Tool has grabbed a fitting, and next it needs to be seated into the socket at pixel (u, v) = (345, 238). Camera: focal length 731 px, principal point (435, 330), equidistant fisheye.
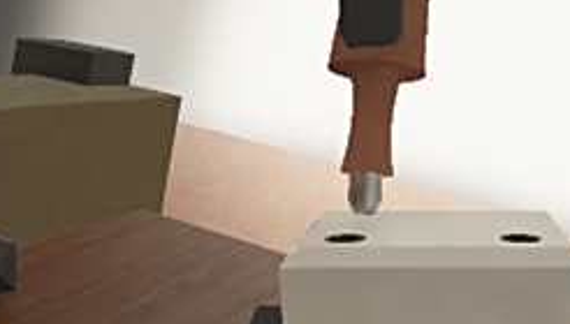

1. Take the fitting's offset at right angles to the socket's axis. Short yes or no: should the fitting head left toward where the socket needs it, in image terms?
Yes

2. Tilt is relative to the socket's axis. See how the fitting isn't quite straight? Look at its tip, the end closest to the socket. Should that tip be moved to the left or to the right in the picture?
Right

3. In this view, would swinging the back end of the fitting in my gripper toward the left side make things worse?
No

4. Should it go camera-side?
Yes.

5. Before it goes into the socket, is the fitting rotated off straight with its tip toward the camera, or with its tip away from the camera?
It's rotated with its tip toward the camera.

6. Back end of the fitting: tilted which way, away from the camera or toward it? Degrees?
Away from the camera, 14°
